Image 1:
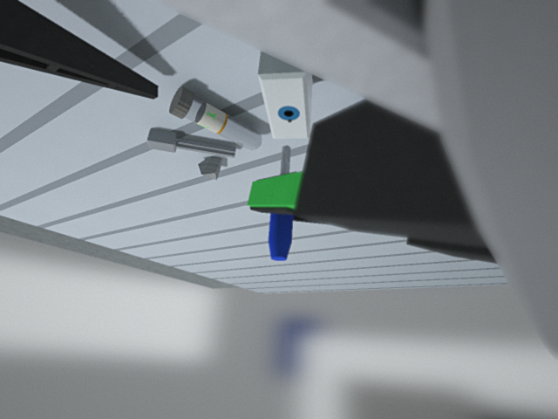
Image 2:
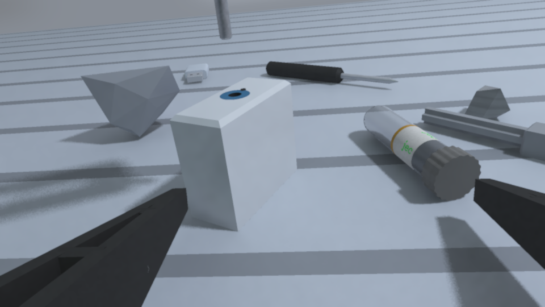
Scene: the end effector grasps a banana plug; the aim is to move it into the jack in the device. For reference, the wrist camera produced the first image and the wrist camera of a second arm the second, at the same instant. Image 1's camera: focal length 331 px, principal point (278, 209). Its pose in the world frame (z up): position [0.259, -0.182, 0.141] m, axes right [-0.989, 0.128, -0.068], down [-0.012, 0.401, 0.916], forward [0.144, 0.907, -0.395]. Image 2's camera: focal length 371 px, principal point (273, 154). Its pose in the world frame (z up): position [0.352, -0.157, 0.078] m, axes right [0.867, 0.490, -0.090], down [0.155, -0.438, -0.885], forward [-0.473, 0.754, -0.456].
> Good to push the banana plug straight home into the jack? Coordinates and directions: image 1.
Yes. It's lined up and straight, so push it straight in.
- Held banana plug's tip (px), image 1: (286, 146)
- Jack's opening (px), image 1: (288, 113)
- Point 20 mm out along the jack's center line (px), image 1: (286, 149)
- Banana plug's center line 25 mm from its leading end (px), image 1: (283, 197)
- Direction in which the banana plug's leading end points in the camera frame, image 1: [0.07, -0.92, 0.39]
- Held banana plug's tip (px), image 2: (226, 39)
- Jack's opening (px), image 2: (234, 94)
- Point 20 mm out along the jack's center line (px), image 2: (226, 34)
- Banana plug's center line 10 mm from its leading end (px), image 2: (221, 5)
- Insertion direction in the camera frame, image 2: [0.09, 0.89, 0.46]
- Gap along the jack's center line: 18.7 mm
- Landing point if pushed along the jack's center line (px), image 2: (234, 94)
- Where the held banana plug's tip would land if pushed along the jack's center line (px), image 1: (288, 113)
